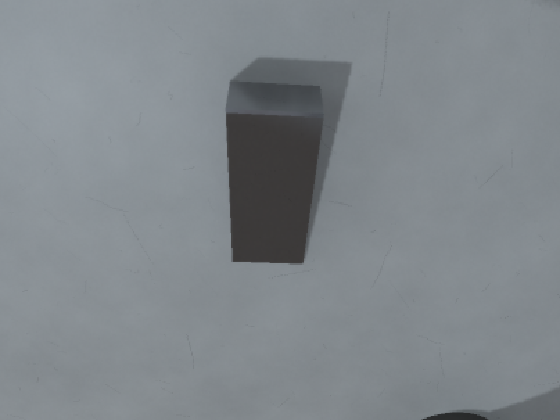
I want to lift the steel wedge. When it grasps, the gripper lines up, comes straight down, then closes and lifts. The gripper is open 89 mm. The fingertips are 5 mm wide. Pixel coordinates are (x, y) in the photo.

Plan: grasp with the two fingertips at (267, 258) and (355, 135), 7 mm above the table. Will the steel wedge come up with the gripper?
No
